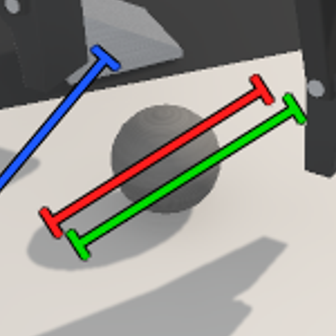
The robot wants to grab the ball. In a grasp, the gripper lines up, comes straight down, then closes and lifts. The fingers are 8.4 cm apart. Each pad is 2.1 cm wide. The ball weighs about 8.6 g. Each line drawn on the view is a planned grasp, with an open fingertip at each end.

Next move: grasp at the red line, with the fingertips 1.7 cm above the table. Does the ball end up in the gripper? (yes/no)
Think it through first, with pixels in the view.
Open fingertips: (51, 222) and (262, 89)
Way in: clear.
The fingers overlap it by 1.3 cm from their tips.
Width at the pads: 2.9 cm
Once gripped, the pads press on it about 10° from head-on.
Weight: about 8.6 g
Center of mass: (166, 159), 0.0 cm horizontally from the middle of where it's gripped
The pads can hold that.
Answer: yes
